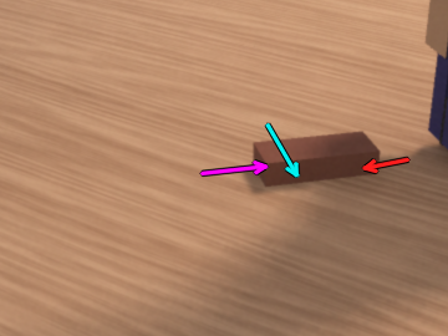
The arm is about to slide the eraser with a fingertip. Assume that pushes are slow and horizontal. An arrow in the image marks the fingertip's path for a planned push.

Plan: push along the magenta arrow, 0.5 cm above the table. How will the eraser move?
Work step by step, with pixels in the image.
The push goes from (202, 173) to (265, 166).
In the image, it goes mostly right.
The center of mass is at (315, 158).
The push's line passes through the center of mass.
Pushing right, through the center of mass, slides it with almost no turn.
Answer: It slides along with almost no turn.
